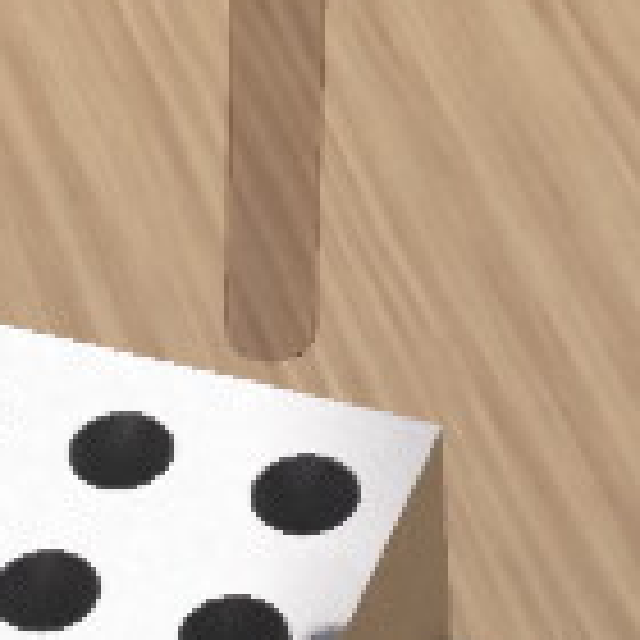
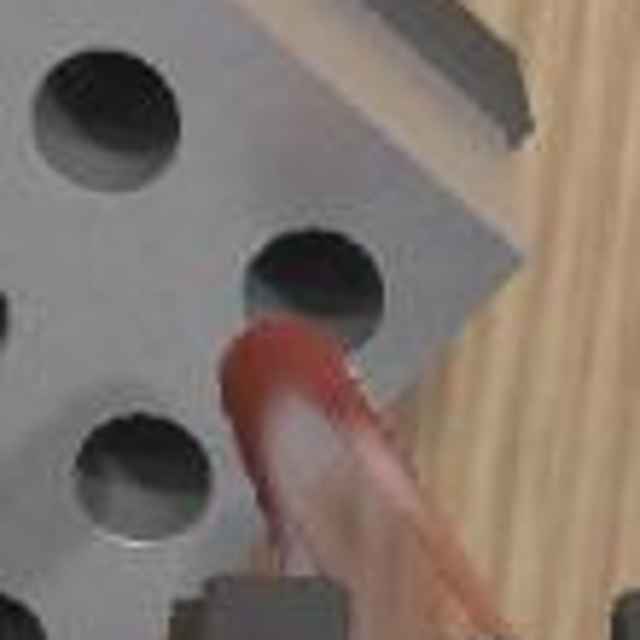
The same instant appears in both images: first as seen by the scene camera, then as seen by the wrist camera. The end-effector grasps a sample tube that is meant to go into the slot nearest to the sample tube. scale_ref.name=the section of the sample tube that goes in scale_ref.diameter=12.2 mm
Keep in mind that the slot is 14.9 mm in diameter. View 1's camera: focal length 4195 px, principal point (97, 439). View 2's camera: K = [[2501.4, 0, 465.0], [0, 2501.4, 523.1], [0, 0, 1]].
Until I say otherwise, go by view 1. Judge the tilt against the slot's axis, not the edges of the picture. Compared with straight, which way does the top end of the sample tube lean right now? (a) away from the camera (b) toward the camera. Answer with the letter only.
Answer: a
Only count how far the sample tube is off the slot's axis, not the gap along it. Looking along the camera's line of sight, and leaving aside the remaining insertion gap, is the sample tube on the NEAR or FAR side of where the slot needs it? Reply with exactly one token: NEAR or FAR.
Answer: FAR
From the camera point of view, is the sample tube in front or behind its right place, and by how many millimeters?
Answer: Behind, 1.4 mm
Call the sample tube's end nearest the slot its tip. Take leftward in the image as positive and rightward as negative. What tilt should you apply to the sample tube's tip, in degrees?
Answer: -5°
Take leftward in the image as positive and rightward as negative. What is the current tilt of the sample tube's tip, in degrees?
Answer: 5°
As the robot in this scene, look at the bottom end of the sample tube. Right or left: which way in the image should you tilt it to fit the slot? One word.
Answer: right
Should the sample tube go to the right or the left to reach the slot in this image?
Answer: The right
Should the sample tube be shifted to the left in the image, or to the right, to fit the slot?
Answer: It should be shifted to the right.
